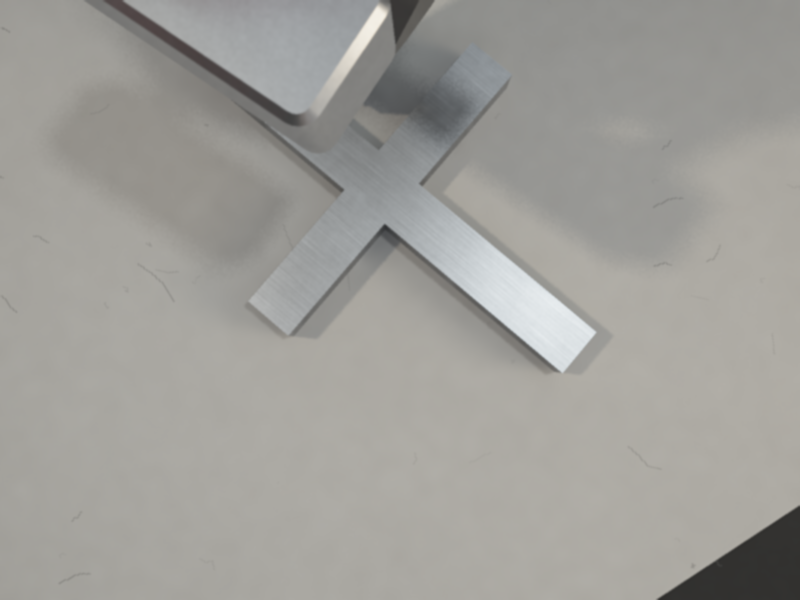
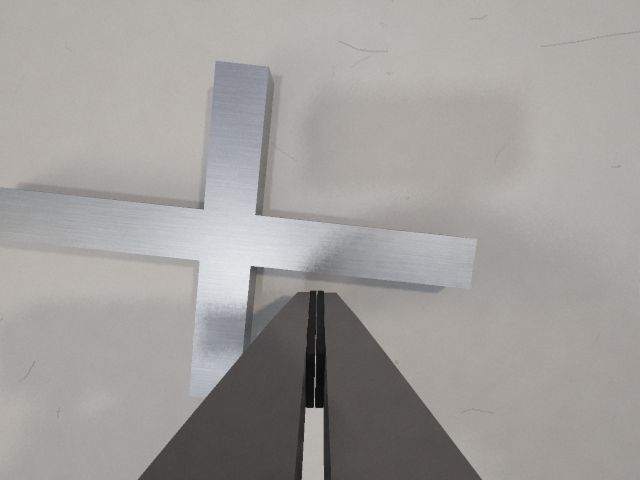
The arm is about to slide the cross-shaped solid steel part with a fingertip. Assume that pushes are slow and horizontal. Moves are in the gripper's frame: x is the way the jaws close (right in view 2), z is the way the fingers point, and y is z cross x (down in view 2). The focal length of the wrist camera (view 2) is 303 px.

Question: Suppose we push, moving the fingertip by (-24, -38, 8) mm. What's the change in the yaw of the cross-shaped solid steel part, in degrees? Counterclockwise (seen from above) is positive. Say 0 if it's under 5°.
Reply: 20

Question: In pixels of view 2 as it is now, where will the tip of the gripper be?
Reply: (246, 195)

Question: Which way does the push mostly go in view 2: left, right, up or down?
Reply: up
